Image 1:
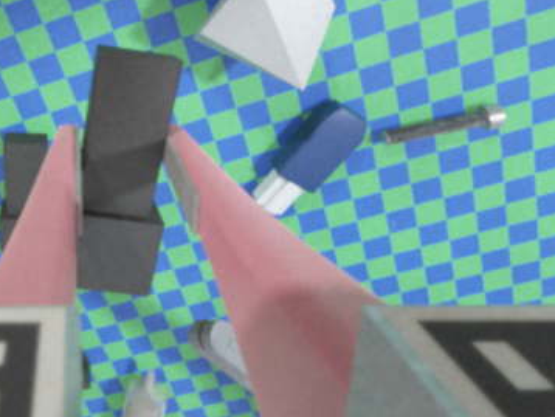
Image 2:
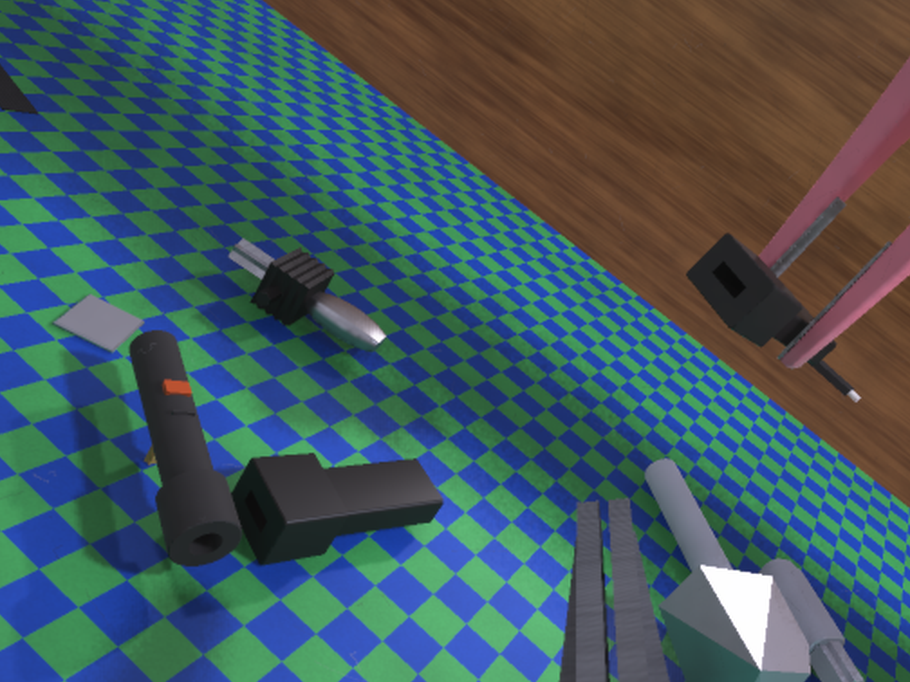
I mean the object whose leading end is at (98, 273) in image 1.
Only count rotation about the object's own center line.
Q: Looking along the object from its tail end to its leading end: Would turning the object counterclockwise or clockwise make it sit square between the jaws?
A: Clockwise
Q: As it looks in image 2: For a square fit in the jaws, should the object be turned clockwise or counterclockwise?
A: Counterclockwise
